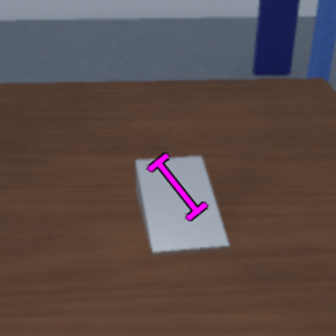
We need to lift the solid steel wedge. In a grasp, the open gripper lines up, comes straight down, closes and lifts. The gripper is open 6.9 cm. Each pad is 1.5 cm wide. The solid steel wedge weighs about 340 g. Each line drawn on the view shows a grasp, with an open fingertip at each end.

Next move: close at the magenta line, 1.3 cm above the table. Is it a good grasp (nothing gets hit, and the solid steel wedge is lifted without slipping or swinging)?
No
